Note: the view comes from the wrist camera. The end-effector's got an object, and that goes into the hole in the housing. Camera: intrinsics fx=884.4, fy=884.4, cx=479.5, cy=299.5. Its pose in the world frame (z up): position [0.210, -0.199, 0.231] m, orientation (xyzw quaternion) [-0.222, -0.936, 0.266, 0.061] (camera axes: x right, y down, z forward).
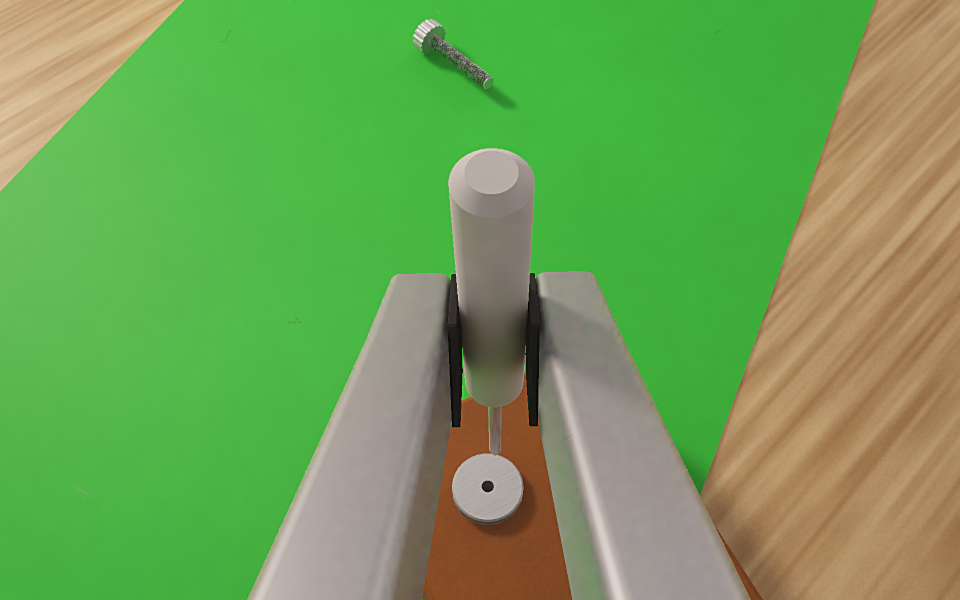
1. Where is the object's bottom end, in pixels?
[495, 455]
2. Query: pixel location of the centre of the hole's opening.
[487, 486]
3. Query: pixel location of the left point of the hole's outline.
[481, 486]
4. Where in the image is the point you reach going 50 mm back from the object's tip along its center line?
[494, 355]
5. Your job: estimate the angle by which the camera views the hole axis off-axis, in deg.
20 degrees
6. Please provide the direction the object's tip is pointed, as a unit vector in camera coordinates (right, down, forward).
[0.02, 0.49, 0.87]
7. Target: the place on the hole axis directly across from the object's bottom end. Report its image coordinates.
[488, 459]
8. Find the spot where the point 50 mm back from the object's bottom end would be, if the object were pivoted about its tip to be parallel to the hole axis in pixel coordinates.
[498, 345]
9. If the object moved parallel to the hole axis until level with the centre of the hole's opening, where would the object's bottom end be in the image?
[494, 481]
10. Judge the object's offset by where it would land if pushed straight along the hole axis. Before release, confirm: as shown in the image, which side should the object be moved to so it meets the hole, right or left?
Left
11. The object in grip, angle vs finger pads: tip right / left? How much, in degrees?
0 degrees
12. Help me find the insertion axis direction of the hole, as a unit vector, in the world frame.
[0.00, 0.00, -1.00]
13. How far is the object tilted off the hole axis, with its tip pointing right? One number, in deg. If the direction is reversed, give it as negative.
1
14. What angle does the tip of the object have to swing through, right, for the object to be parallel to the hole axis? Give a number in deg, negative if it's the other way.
-1
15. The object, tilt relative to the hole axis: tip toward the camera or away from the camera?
Away
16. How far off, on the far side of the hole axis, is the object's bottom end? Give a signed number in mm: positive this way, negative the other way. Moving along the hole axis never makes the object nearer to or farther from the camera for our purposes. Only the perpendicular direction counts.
1.1
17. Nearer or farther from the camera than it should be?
farther
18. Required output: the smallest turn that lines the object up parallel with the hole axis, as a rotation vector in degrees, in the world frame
[2, -2, 0]
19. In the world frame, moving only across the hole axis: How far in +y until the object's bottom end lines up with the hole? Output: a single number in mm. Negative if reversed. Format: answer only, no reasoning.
0.3
